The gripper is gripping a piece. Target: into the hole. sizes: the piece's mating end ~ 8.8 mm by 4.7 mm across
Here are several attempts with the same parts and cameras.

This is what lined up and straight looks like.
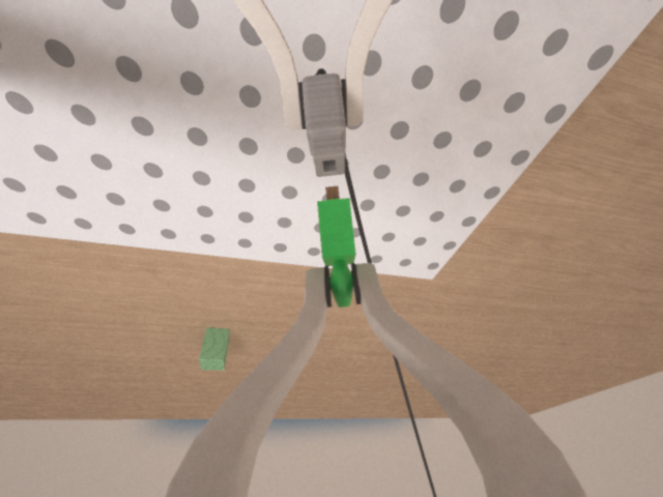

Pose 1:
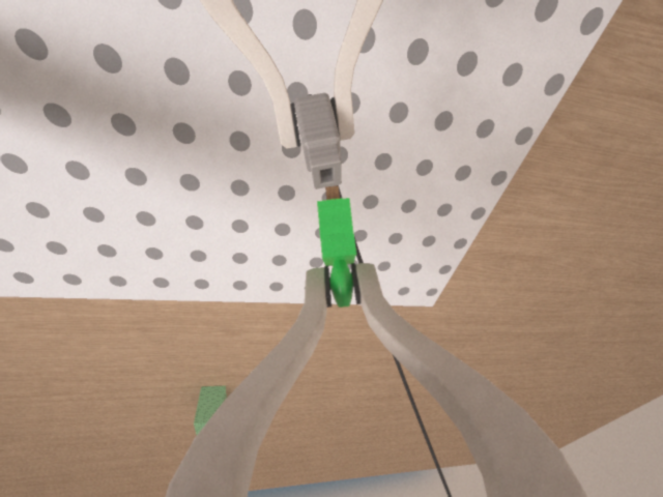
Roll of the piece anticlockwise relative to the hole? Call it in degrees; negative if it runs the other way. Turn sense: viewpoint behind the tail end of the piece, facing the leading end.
1
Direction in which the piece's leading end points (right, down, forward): [-0.09, -0.98, 0.20]
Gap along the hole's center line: 7.8 mm

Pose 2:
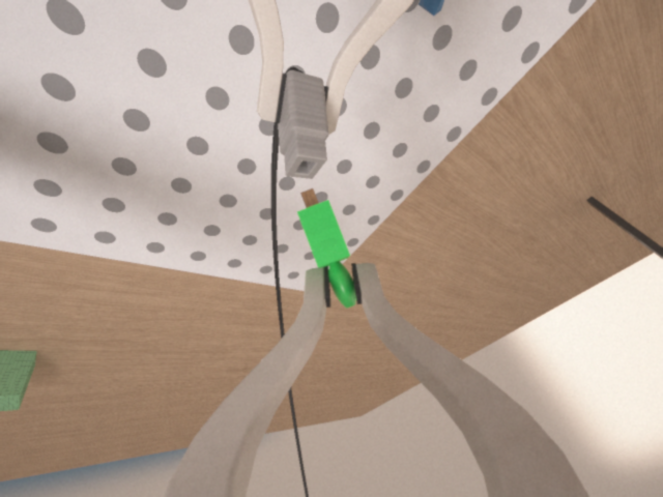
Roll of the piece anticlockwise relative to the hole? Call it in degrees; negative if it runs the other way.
26
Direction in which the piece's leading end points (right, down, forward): [-0.36, -0.93, 0.08]
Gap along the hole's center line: 9.8 mm

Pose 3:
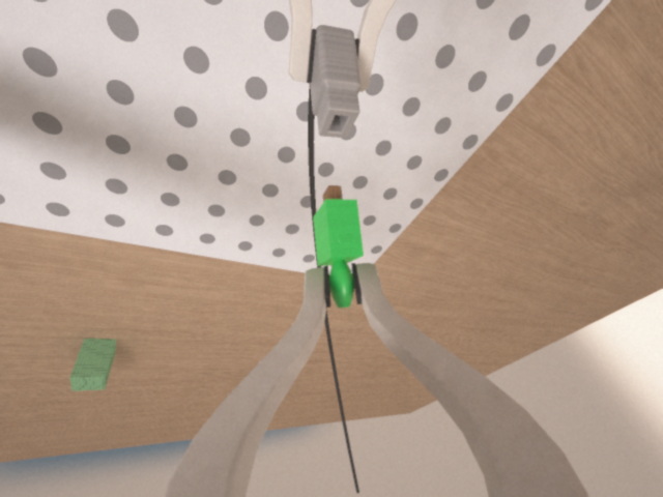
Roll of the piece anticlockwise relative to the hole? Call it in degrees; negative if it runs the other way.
0
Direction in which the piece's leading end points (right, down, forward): [-0.10, -0.98, 0.16]
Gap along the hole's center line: 21.7 mm

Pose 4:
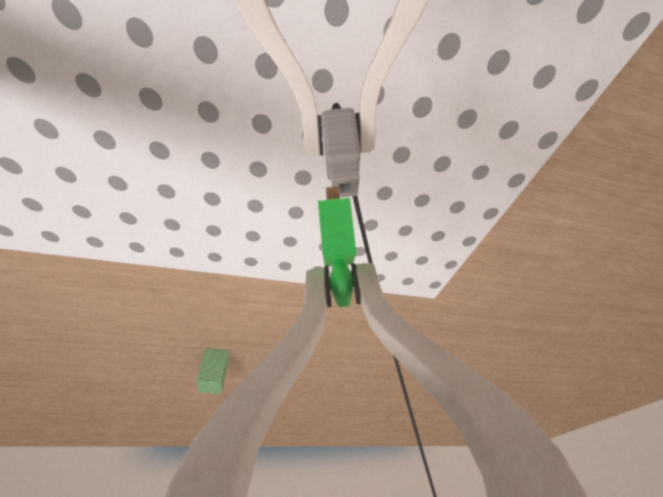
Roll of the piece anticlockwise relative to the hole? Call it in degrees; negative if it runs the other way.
-1
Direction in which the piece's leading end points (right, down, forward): [-0.09, -0.97, 0.22]
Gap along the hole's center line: 6.7 mm

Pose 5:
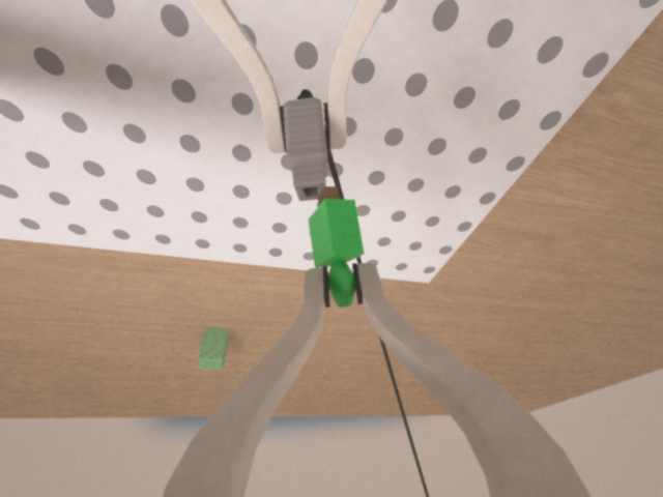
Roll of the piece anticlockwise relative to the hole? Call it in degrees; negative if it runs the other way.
-24
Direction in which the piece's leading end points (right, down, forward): [-0.15, -0.97, 0.19]
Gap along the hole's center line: 0.4 mm

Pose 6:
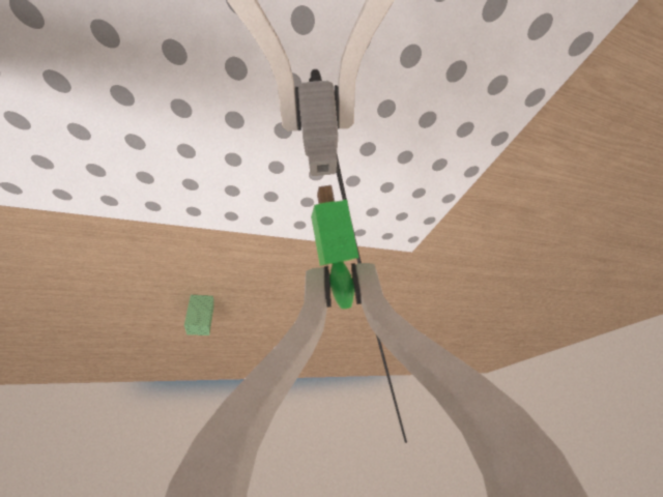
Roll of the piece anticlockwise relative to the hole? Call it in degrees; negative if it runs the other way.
-6
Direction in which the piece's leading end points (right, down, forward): [-0.18, -0.98, 0.06]
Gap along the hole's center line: 14.1 mm

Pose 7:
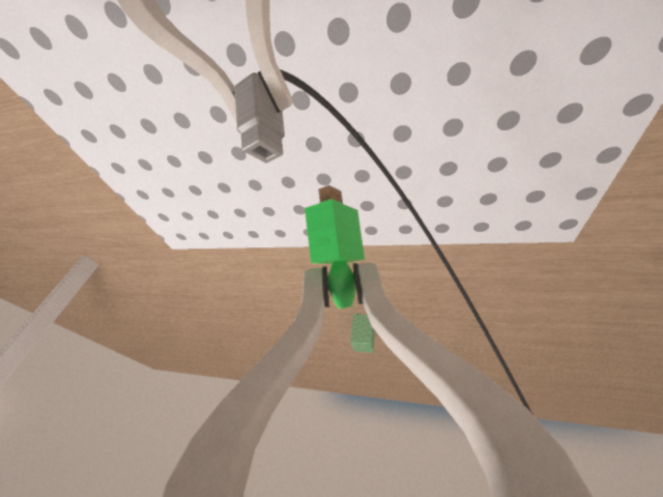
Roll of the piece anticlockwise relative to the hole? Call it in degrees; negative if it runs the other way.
0
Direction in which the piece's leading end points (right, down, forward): [-0.12, -0.98, 0.13]
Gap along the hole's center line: 29.4 mm
